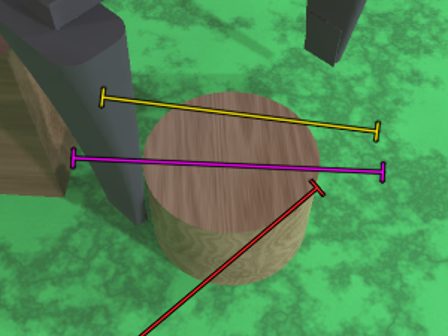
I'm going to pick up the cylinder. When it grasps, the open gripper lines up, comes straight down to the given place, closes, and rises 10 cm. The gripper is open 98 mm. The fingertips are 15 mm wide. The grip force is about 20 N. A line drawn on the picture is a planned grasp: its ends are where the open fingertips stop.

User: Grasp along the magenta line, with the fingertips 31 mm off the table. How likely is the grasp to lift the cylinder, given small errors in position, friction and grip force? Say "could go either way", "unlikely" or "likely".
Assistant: likely
